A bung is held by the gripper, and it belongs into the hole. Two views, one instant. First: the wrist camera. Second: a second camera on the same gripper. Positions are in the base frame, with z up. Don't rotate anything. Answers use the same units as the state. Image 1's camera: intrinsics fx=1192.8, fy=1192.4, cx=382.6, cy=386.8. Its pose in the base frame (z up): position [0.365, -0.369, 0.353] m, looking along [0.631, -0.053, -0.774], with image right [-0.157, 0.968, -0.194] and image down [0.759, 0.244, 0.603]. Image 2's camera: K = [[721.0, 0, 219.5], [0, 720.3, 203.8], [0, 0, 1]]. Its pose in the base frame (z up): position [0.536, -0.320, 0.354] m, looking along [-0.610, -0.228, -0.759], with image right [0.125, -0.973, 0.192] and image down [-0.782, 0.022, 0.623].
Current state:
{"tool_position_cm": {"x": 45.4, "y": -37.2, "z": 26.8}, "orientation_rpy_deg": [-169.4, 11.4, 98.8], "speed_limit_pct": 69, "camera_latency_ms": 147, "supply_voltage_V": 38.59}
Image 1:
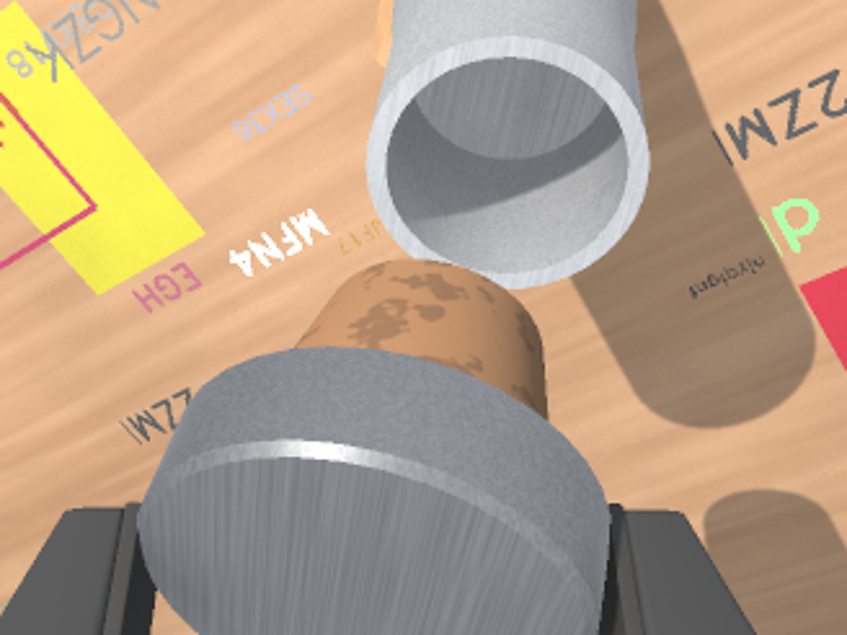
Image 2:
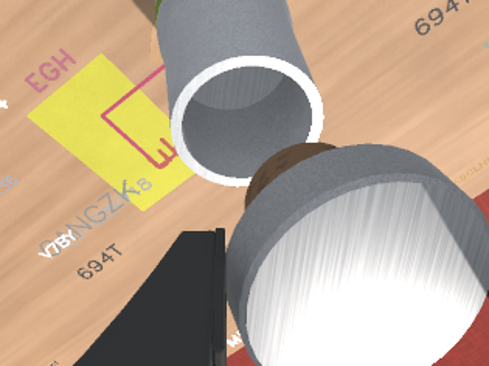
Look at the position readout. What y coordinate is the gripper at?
-37.2 cm
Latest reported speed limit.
69%
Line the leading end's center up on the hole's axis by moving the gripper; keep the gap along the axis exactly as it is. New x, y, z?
{"x": 44.9, "y": -36.5, "z": 26.7}
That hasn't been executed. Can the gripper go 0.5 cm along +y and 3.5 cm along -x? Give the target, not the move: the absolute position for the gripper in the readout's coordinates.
{"x": 41.9, "y": -36.7, "z": 26.8}
